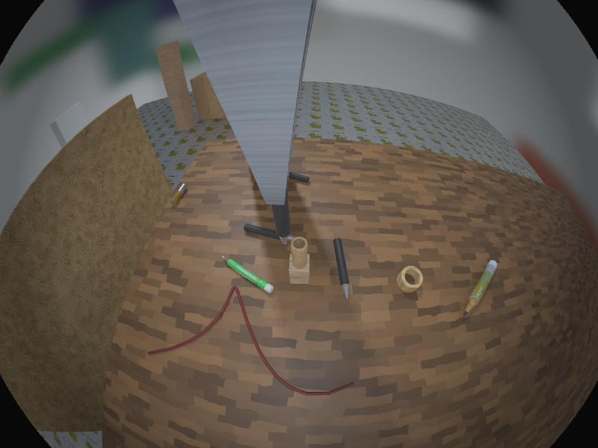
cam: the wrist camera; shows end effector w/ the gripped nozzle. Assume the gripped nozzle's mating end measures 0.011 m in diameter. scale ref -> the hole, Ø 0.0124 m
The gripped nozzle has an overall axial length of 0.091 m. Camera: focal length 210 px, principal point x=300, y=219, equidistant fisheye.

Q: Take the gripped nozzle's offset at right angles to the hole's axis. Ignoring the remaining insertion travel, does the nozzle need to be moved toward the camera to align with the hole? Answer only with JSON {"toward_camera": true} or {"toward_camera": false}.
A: {"toward_camera": false}
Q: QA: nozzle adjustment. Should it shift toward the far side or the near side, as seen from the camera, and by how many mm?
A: Far side, 13 mm
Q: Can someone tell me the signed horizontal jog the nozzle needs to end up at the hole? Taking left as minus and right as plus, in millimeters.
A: +14 mm
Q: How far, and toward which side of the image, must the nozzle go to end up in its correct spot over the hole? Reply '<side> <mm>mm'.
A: right 14mm
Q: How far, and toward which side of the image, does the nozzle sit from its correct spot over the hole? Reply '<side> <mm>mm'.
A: left 14mm
